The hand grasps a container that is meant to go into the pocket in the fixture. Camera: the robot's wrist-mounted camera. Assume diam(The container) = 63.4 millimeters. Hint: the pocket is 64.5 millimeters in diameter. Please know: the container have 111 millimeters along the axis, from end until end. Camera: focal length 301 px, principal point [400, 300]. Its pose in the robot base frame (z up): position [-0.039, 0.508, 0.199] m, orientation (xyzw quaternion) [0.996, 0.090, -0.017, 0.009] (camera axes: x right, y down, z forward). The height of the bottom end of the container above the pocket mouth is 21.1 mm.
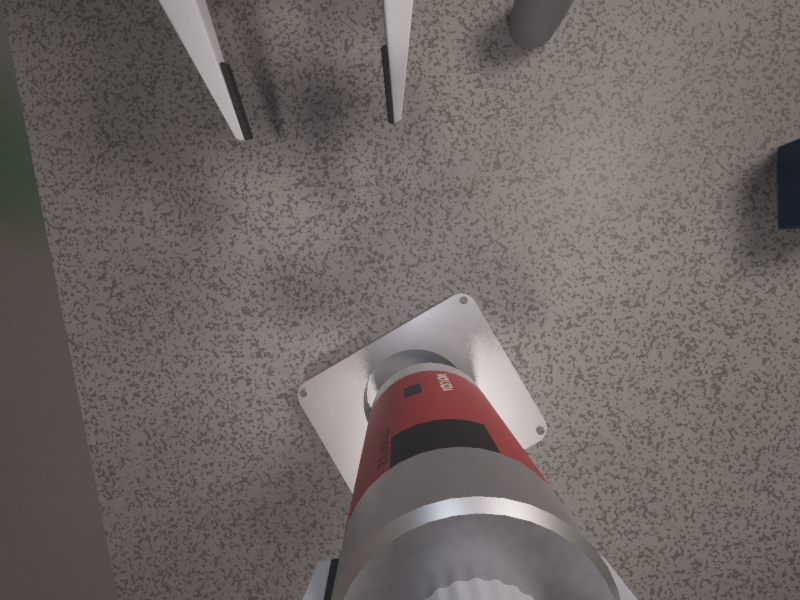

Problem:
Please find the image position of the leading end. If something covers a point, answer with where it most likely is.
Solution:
[429, 419]
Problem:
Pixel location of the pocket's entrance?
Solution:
[416, 402]
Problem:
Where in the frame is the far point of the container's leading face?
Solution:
[434, 472]
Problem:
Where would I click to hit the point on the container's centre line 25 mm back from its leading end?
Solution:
[434, 445]
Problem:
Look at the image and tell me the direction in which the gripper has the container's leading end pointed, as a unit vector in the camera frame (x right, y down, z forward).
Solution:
[0.00, -0.08, 1.00]
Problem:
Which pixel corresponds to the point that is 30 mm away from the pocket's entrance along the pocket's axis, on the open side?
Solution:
[417, 423]
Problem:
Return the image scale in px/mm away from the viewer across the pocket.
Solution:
1.6
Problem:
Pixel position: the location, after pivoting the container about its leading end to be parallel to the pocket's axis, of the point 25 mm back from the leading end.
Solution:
[432, 442]
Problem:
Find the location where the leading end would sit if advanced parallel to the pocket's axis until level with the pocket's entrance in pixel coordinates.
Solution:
[427, 405]
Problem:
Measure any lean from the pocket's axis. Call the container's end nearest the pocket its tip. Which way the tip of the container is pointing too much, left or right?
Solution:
It points too much to the left.
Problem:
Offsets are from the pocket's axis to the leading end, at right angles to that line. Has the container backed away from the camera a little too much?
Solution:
Yes
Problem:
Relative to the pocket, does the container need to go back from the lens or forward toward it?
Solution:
Forward toward the lens, 2.4 mm.
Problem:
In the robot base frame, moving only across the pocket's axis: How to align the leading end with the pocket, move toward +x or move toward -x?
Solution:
-x
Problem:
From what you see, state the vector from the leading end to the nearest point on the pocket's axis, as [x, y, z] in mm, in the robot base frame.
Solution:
[-6.8, 0.5, 0.0]
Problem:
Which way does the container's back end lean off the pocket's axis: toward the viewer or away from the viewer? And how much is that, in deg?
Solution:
away, 4 deg
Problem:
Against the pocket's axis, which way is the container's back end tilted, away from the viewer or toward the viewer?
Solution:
away
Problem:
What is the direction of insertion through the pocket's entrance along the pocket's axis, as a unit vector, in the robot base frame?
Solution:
[0.00, 0.00, -1.00]
